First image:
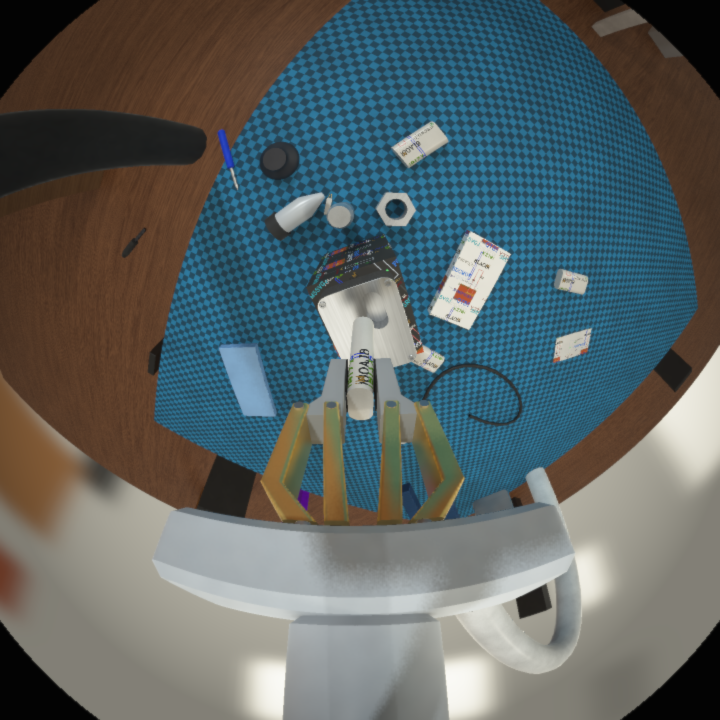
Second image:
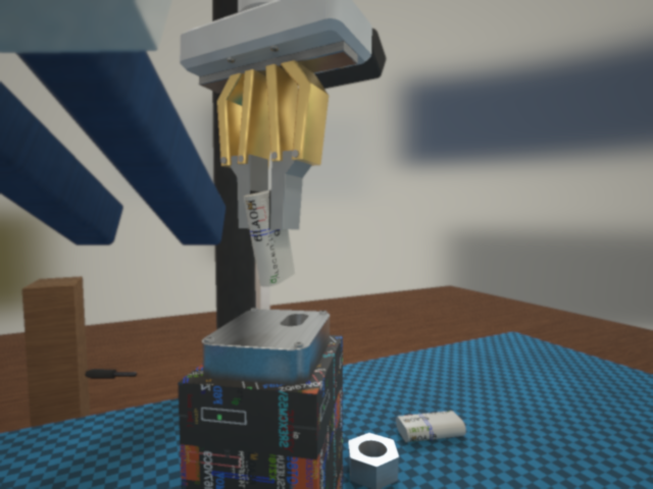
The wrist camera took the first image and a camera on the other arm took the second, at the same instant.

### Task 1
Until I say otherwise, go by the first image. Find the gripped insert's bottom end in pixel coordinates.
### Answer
[363, 334]
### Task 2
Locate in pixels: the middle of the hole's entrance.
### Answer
[375, 311]
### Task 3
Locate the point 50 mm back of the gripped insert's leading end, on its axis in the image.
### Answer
[360, 392]
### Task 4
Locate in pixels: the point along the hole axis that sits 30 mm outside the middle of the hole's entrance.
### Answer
[377, 329]
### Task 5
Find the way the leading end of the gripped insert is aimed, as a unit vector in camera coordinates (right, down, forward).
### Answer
[0.04, -0.72, 0.69]
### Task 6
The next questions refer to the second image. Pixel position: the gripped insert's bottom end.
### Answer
[278, 278]
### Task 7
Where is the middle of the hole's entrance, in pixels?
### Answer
[294, 319]
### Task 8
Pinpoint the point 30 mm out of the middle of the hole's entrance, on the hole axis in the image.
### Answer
[294, 276]
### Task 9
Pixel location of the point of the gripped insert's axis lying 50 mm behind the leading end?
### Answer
[265, 206]
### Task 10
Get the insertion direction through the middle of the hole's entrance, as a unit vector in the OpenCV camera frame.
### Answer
[0.00, 1.00, 0.07]
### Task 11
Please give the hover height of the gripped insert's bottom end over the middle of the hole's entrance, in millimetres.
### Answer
28.4 mm
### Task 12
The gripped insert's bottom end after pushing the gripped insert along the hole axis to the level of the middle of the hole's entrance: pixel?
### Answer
[278, 319]
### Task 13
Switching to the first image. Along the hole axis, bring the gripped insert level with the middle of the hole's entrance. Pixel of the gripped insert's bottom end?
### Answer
[363, 316]
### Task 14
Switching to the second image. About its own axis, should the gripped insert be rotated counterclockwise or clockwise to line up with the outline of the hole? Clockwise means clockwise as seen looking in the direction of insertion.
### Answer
Counterclockwise
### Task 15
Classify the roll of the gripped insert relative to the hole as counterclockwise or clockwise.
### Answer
Clockwise
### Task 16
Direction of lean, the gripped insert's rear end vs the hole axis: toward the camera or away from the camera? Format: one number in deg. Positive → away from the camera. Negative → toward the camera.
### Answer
-8
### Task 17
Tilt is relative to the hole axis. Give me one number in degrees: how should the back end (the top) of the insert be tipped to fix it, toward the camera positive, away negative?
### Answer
-8°
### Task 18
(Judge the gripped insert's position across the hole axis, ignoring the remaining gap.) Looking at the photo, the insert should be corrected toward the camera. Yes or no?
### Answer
Yes
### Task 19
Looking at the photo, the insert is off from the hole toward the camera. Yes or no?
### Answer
No
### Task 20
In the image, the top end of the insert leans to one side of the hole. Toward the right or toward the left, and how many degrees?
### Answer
Toward the left, 8°
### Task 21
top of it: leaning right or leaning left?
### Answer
left
